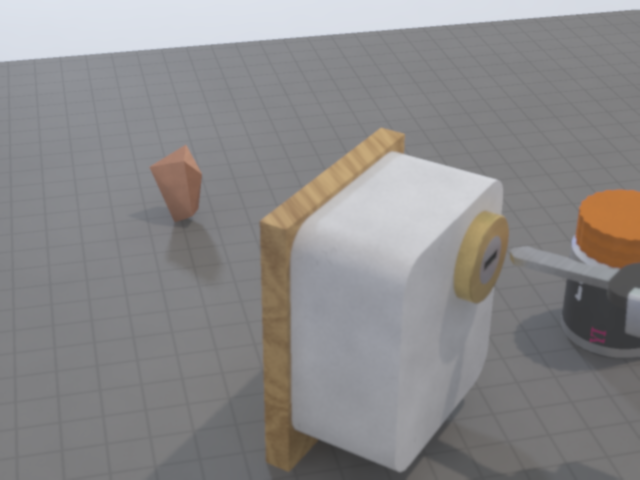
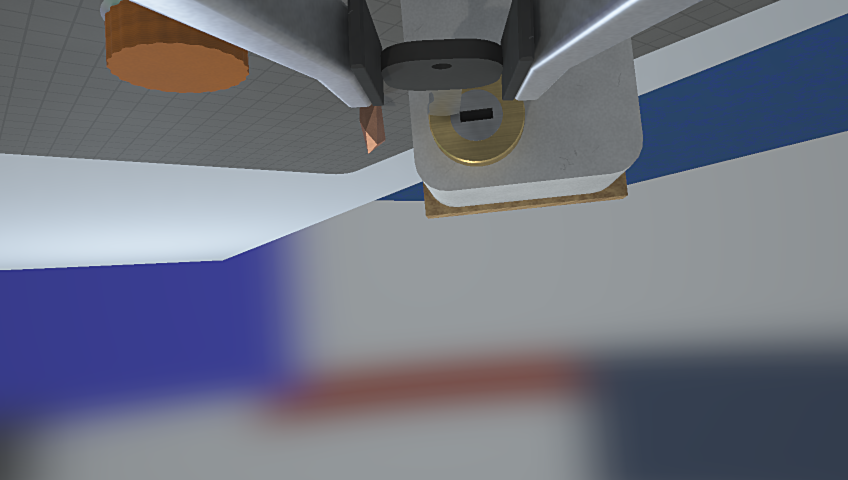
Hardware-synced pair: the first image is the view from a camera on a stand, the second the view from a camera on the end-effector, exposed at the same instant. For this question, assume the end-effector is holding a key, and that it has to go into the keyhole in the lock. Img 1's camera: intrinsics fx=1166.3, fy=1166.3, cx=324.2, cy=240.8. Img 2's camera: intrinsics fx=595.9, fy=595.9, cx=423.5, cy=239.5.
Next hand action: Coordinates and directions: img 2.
Tilt the key's tail end 3.6 degrees left and 6.3 degrees farther from the camera, pivoting on its tip. Twist it 3.6 degrees counterclockwise, as seen from its tail end. Move the key 8.8 mm right and 2.4 mm closer to the camera. Then guide it straight in.
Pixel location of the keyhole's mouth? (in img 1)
(490, 260)
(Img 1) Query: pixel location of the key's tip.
(511, 253)
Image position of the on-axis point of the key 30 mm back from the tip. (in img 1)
(605, 276)
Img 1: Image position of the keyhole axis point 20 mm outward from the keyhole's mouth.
(554, 279)
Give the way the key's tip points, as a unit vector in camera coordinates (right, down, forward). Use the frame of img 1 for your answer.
[-0.81, -0.22, 0.54]
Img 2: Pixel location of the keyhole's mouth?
(476, 115)
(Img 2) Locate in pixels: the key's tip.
(443, 111)
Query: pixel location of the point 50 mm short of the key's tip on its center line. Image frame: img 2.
(441, 60)
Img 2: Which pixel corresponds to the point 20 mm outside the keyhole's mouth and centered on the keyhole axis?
(473, 92)
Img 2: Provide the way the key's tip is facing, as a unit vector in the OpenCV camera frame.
[0.04, -0.02, 1.00]
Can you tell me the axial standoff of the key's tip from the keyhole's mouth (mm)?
3.1 mm
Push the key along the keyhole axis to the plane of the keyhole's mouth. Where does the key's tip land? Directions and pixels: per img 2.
(444, 114)
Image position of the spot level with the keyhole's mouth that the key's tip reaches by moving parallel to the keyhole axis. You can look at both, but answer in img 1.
(502, 250)
